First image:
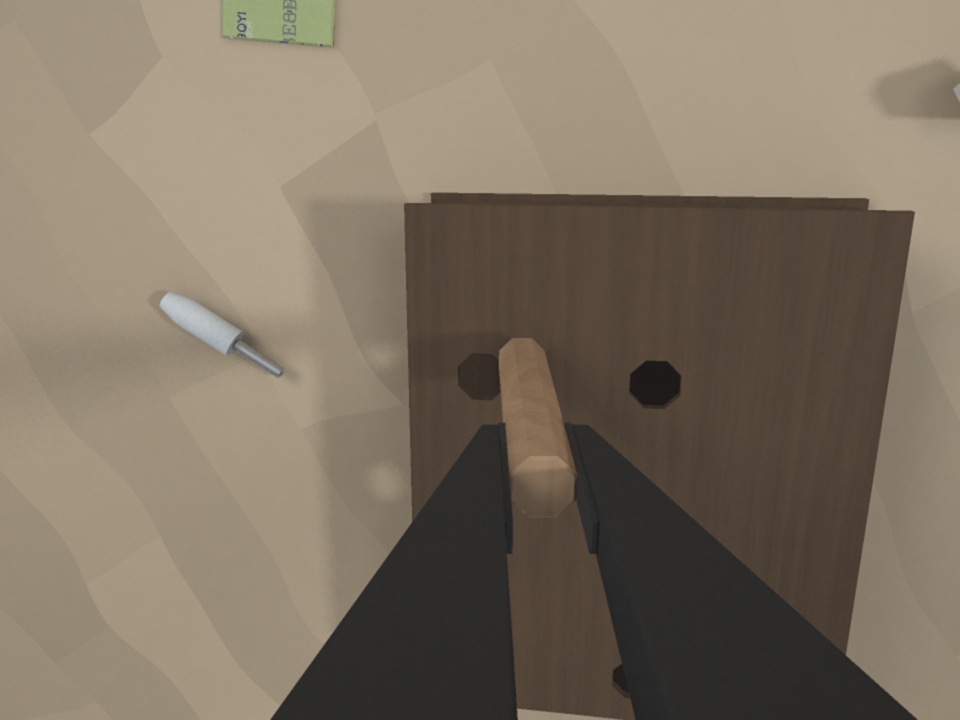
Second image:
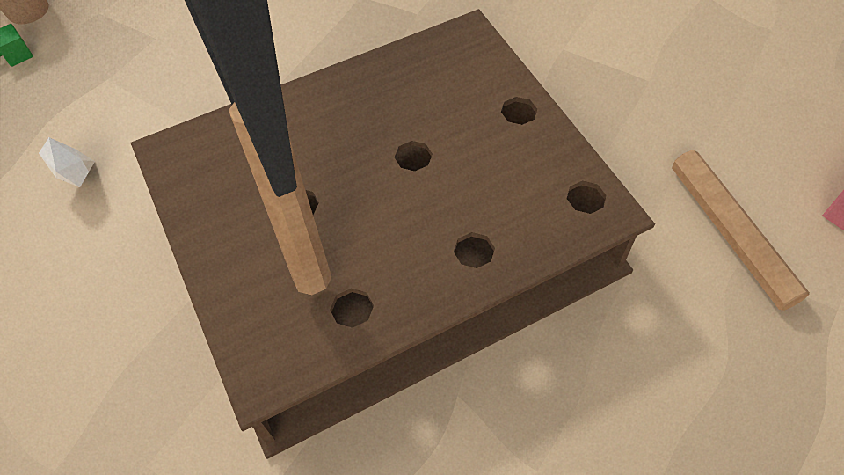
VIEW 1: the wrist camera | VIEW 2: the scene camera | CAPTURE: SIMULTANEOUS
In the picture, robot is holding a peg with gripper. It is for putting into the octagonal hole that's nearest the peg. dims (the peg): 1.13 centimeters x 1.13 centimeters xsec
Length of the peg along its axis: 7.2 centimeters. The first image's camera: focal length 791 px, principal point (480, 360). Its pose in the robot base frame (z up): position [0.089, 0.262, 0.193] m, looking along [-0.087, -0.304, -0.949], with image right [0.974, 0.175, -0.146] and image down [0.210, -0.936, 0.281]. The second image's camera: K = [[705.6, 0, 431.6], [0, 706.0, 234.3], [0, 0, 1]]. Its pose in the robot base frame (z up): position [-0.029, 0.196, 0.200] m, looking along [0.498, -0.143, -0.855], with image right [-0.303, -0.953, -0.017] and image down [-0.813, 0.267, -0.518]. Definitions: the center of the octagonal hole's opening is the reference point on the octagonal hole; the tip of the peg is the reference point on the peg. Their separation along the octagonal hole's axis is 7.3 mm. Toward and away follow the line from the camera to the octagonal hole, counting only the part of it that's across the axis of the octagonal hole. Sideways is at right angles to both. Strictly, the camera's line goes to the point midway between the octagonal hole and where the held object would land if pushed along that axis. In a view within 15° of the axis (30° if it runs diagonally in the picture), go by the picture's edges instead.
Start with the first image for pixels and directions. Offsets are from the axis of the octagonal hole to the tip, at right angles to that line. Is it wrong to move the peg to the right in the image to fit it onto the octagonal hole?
Yes
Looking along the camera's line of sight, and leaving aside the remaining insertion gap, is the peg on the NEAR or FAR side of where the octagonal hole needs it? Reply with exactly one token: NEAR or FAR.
NEAR
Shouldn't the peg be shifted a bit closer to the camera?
No
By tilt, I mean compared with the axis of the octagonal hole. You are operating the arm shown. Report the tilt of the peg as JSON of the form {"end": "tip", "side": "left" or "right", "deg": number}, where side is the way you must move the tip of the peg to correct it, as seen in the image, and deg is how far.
{"end": "tip", "side": "right", "deg": 8}
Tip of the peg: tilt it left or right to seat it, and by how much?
Right by 8°
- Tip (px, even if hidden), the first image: (521, 358)
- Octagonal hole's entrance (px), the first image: (482, 377)
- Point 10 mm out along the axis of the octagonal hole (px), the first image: (476, 388)
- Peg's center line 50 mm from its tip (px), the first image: (534, 436)
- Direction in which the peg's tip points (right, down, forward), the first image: [0.00, -0.30, 0.95]
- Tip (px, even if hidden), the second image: (312, 280)
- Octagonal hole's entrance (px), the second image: (351, 307)
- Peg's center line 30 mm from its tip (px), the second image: (291, 219)
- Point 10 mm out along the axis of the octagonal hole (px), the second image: (348, 293)
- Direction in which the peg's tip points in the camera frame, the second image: [0.07, 0.63, 0.77]
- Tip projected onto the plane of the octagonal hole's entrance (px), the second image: (316, 290)
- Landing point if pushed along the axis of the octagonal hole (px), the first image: (524, 351)
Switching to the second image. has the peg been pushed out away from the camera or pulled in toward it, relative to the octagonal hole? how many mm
pushed out away from the camera, 9.9 mm
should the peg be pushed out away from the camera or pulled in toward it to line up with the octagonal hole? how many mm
pulled in toward the camera, 9.9 mm
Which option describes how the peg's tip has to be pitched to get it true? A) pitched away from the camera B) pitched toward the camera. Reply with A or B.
A
